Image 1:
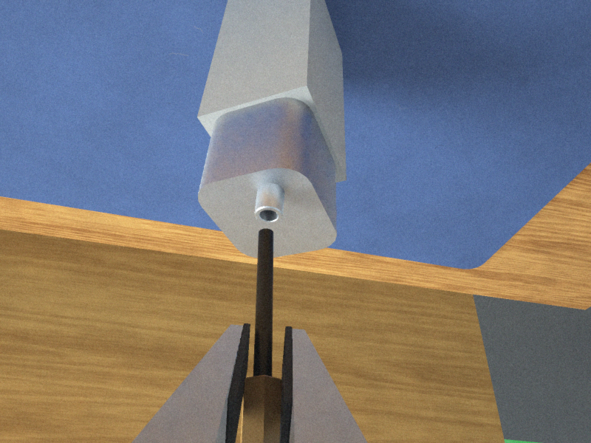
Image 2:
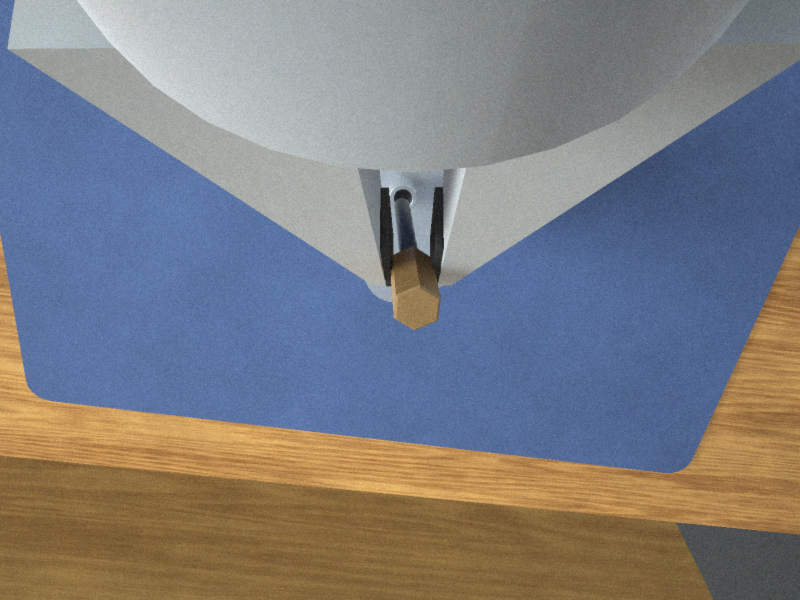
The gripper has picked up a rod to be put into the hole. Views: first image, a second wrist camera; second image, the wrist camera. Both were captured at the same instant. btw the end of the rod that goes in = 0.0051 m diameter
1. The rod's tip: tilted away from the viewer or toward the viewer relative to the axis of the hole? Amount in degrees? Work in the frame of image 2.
away, 1°
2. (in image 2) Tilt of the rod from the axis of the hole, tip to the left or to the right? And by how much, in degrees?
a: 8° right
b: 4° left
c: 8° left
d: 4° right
b
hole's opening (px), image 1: (268, 216)
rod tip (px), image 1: (266, 233)
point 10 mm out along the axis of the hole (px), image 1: (266, 240)
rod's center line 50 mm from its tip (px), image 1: (262, 385)
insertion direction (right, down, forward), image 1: [0.04, -0.80, 0.60]
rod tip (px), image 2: (401, 205)
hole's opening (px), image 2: (403, 198)
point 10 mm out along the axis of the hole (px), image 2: (402, 208)
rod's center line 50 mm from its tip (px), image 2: (411, 267)
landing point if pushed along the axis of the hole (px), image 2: (402, 198)
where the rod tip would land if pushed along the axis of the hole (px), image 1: (267, 215)
